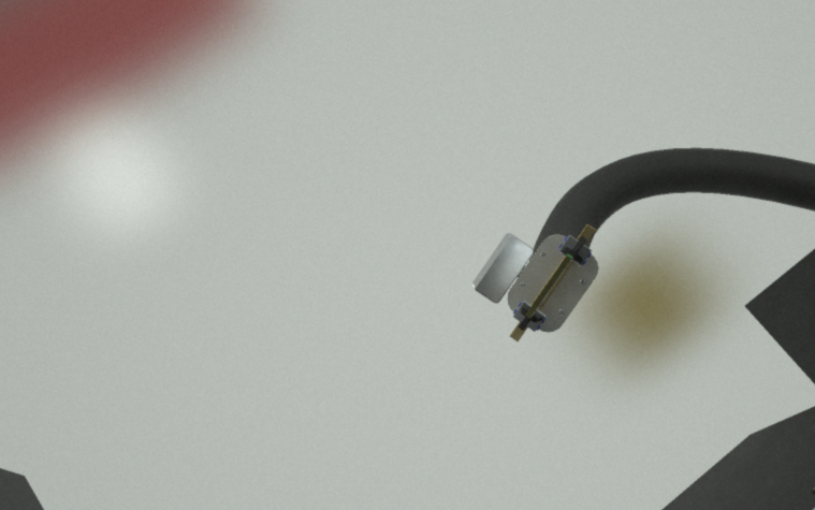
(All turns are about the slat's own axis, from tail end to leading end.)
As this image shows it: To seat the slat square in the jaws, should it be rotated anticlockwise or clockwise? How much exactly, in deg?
0 deg

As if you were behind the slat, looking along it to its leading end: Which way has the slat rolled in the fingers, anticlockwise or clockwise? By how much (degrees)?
0 deg
